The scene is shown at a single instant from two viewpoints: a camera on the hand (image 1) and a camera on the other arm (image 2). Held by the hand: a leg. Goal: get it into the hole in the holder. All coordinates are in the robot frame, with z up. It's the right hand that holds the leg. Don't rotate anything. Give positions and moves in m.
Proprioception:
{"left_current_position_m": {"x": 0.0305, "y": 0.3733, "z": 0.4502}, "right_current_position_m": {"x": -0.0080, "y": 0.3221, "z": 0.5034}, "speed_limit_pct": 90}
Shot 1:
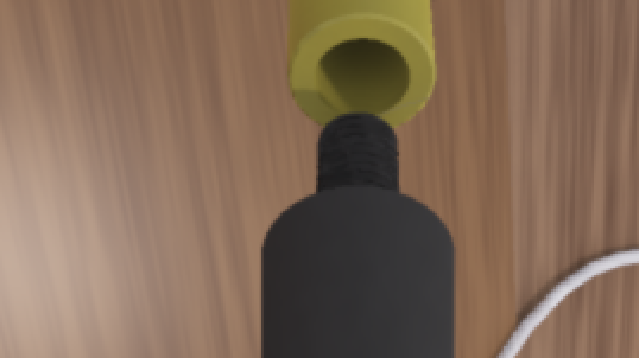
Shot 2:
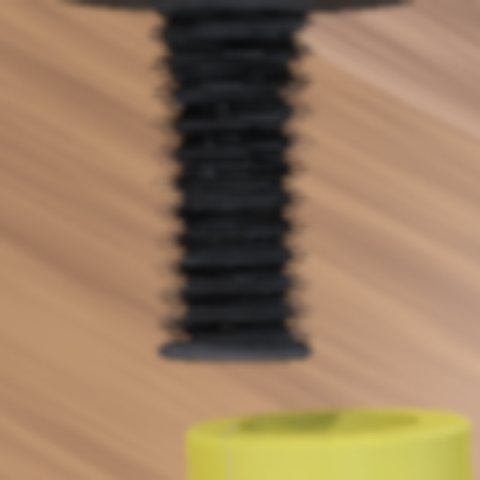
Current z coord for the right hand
0.5034 m
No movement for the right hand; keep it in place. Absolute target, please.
{"x": -0.0080, "y": 0.3221, "z": 0.5034}
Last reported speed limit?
90%
